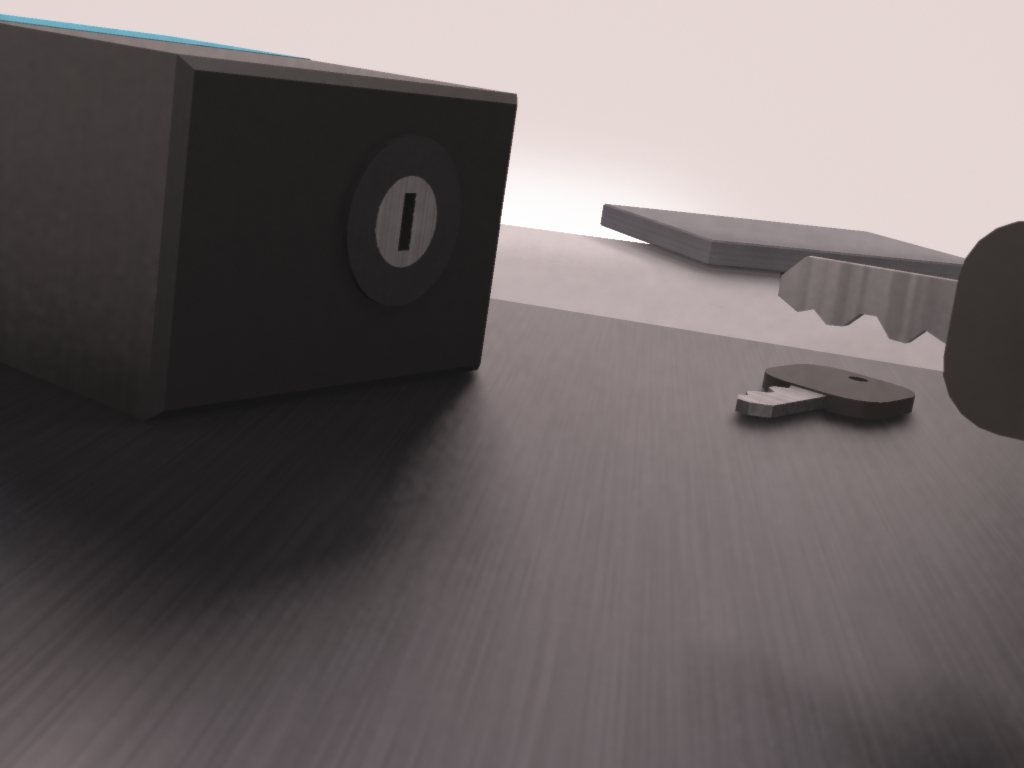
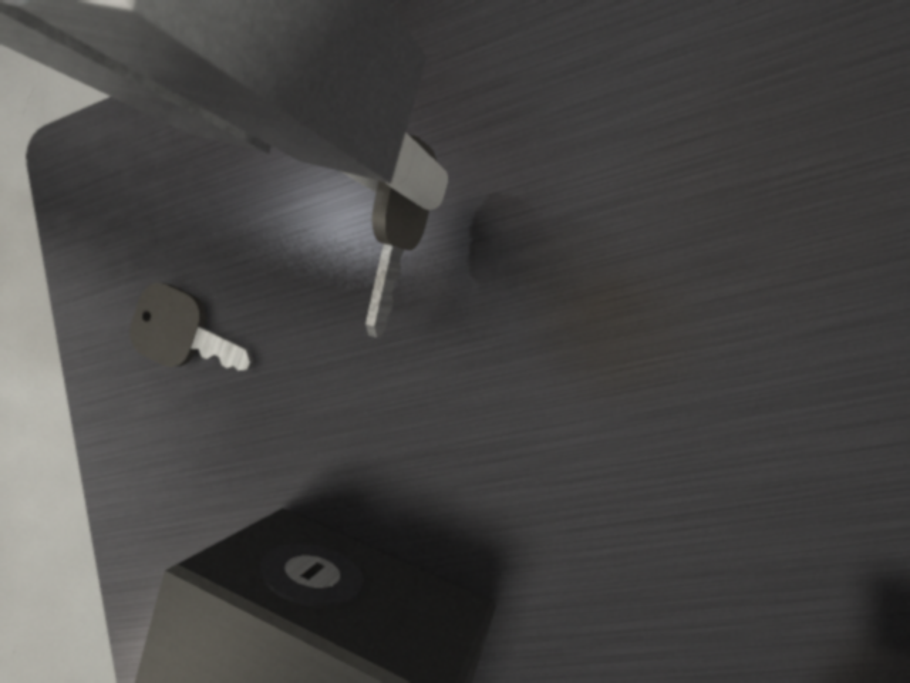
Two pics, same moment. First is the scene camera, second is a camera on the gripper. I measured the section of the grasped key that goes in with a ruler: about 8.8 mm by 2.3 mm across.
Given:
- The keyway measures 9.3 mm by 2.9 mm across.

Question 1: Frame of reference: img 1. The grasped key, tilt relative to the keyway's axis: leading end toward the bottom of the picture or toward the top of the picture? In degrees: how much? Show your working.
Leading end at (782, 285)
30 mm back along its center line: (1012, 326)
If it were straight, that would be at (1007, 337)
The difference has a component of 11.2 px toward the top of the picture
At about 8.31 px/mm, that's 11.2 / 8.31 = 1.3 mm
Its rear end leans asin(1.3 / 30) = 2° that way, so its leading end points toward the bottom of the picture
Answer: down, 2°
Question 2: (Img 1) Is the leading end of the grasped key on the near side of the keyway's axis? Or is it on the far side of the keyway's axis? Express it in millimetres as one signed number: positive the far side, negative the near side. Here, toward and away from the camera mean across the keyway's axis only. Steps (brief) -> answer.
Img 1: leading end at (782, 285), keyway at (406, 221)
Img 2: leading end at (374, 336), keyway at (312, 571)
Let g be the gap along the axis, d the offset away from img 1's camera, and s the offset downward in img 1
s ≈ -3.5 mm
In img 1 it looks 50.4 mm out along the axis: 0.77 g + 0.64 d + 0.01 s = 50.4
In img 2 it looks -1.3 mm across the axis (right is positive): -0.86 d + 0.51 s = -1.3
Solving: g = 66.0 mm, d = -0.6 mm
Answer: -0.6
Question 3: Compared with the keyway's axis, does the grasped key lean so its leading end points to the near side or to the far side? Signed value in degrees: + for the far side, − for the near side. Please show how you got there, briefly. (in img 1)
If it were straight, the grasped key would be seen about 66° from end-on
It's seen about 69° from end-on
Its rear end leans 69 - 66 = 3° to the far side, so its leading end points to the near side
Answer: -3
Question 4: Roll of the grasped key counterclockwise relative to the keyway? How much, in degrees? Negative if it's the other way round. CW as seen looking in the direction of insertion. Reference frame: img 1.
-1
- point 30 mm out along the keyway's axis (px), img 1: (559, 258)
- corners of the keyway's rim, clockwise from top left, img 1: (404, 192), (416, 193), (409, 250), (397, 250)
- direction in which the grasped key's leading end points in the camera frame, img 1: [-0.83, -0.21, 0.53]
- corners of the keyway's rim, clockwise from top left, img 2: (299, 576), (317, 562), (326, 566), (308, 580)
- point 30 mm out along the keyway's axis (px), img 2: (343, 465)
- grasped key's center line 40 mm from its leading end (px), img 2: (410, 178)
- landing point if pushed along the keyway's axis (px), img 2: (306, 576)
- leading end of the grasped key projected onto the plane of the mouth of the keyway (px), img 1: (409, 199)
